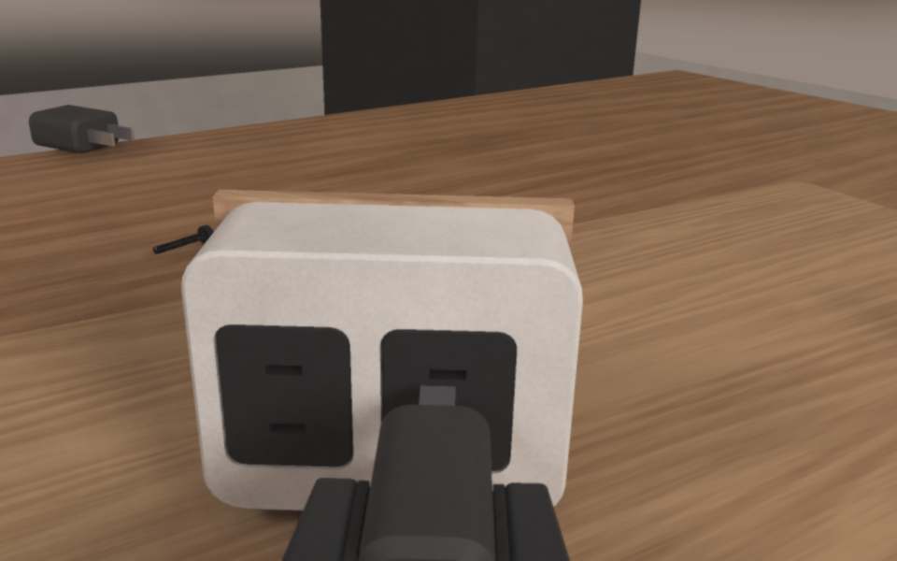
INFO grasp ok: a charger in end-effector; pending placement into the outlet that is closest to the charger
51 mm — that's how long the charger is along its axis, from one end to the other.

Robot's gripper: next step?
Move the charger 1.6 mm to the right and 1.1 mm nearer to the camera. Then slide it straight in.
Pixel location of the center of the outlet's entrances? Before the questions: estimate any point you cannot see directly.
(447, 404)
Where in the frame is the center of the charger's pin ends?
(437, 418)
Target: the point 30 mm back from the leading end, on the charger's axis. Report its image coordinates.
(431, 526)
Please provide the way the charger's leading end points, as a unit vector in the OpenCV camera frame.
[0.02, -0.41, 0.91]
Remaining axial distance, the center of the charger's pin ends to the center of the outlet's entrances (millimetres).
3.3 mm
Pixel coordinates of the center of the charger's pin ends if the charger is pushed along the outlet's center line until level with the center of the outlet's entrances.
(438, 408)
